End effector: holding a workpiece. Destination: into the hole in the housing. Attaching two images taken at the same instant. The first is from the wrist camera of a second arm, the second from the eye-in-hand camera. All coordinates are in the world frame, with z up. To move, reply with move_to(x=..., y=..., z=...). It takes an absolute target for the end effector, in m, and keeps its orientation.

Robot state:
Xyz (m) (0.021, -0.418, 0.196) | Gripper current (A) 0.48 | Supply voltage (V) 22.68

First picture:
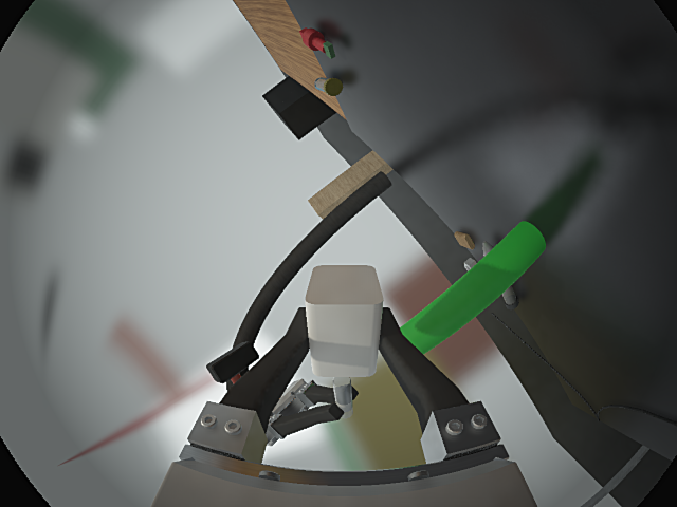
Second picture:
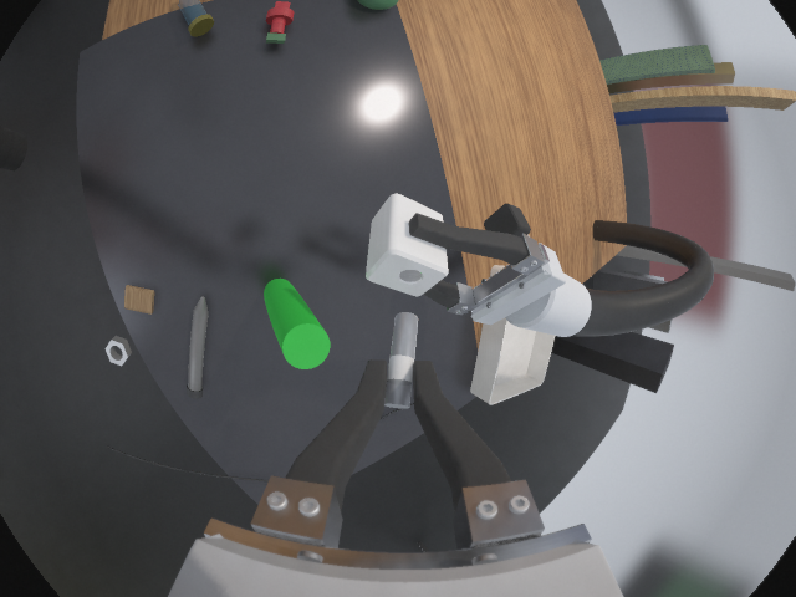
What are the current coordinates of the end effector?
(0.021, -0.418, 0.196)
